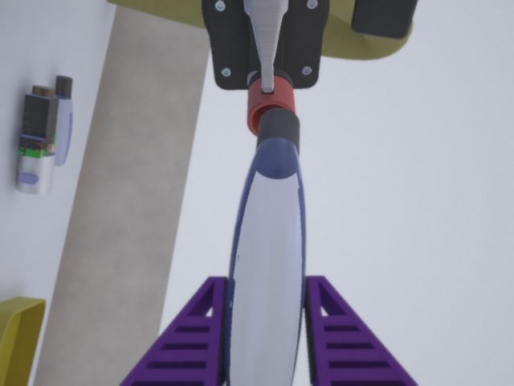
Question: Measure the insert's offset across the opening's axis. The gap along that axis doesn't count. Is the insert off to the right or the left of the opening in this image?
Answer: The right
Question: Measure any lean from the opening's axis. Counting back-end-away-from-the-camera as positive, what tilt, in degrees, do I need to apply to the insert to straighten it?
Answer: -4 degrees
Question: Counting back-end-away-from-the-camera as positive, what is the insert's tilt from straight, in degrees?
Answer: 4 degrees
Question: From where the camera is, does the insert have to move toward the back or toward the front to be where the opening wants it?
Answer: back
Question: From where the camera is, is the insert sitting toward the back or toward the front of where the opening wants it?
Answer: front
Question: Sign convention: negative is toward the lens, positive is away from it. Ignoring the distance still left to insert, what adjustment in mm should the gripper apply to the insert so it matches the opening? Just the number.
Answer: 9.0
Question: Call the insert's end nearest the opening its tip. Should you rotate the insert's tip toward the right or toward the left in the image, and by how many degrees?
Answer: Toward the left, 5°
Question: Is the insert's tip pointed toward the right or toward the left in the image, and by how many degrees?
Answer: Toward the right, 5°
